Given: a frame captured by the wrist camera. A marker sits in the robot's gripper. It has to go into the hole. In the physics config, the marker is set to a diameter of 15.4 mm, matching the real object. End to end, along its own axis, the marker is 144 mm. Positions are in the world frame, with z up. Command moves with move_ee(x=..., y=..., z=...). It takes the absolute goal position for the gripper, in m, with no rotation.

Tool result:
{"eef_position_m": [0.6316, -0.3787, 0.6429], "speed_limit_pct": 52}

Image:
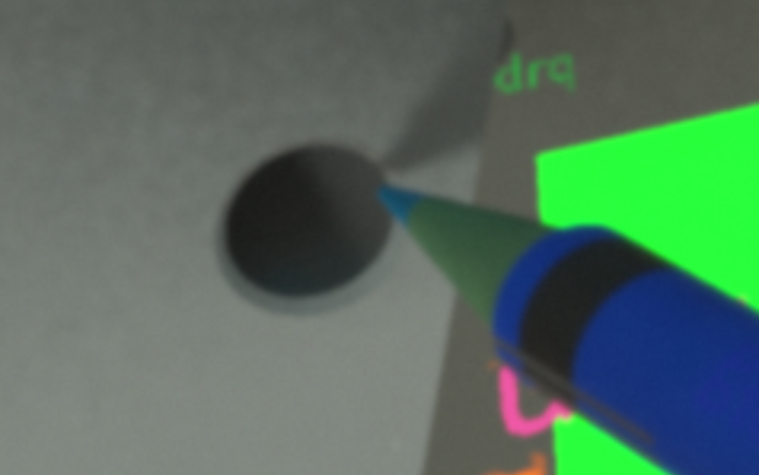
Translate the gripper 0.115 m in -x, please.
move_ee(x=0.5166, y=-0.3787, z=0.6429)

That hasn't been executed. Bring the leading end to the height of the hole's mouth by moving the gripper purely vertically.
move_ee(x=0.6316, y=-0.3787, z=0.6402)
